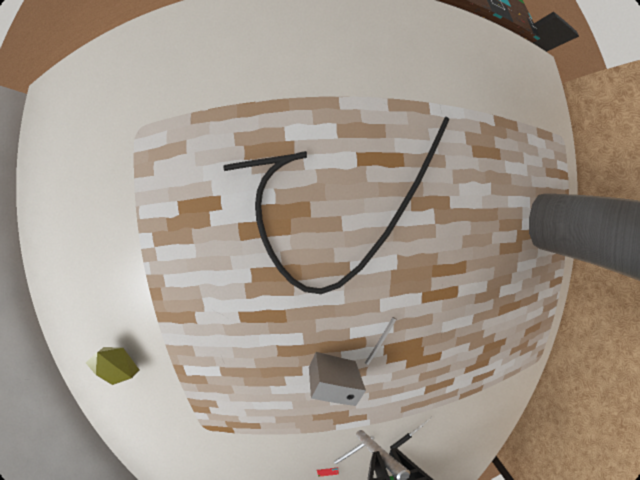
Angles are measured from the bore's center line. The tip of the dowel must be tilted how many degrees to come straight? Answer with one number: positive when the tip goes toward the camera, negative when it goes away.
+34°

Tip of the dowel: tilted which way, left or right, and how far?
11° to the left
